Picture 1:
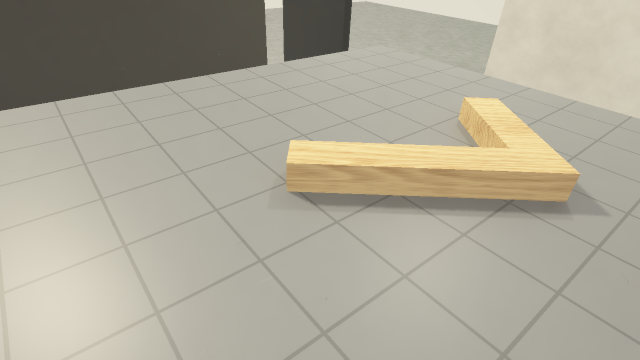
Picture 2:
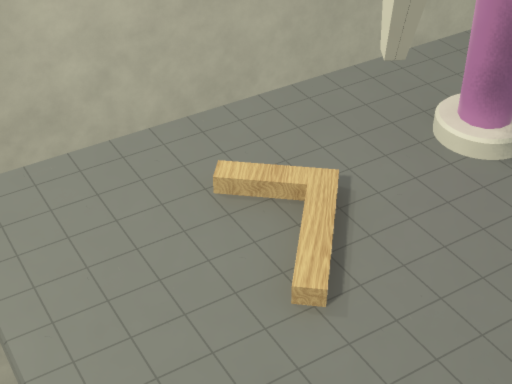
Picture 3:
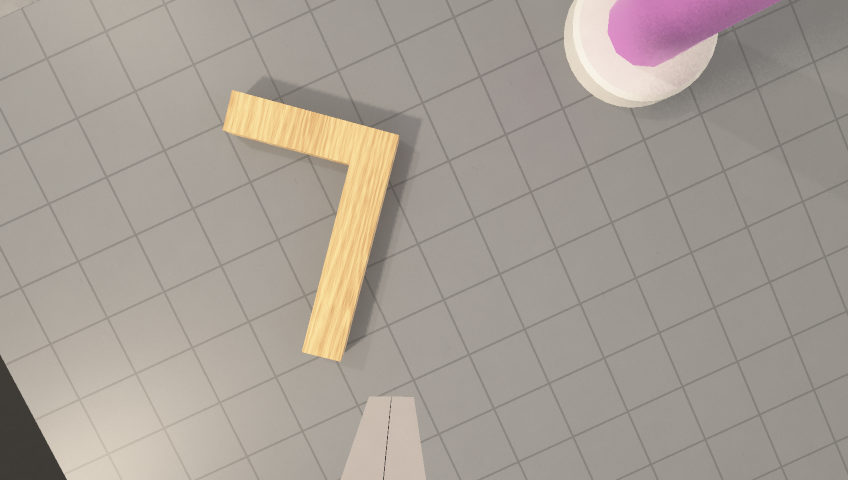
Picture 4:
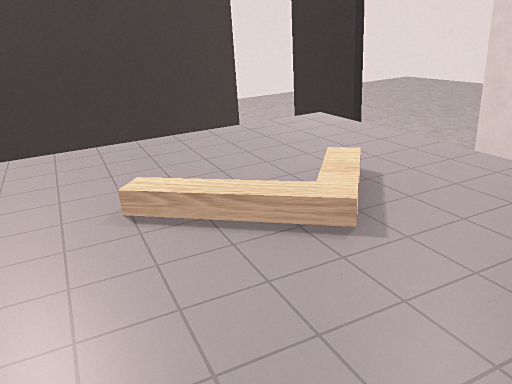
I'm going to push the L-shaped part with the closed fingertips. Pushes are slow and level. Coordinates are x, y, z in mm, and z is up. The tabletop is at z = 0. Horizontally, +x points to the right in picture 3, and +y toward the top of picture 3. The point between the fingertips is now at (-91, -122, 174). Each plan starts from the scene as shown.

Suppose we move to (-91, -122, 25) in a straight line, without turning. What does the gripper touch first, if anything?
Nothing

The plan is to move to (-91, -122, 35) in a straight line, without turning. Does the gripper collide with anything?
No

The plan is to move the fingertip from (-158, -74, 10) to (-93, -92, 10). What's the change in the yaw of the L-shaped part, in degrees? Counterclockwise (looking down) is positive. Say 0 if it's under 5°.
26

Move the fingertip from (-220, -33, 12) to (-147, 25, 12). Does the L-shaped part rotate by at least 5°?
Yes

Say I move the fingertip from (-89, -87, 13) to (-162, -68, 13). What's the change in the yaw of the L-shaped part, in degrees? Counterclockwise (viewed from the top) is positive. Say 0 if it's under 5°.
-27

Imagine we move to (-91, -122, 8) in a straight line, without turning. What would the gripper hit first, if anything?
Nothing

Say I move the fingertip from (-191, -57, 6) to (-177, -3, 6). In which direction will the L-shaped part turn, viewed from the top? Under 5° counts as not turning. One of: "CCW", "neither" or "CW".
CW

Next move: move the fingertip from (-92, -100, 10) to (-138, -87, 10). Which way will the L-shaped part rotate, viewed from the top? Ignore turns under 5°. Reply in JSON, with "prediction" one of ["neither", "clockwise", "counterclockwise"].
{"prediction": "clockwise"}

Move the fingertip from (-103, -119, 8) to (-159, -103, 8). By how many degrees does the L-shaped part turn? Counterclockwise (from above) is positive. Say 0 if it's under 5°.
-30

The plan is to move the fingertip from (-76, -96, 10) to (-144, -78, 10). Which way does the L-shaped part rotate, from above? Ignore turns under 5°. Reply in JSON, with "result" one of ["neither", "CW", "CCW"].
{"result": "CW"}
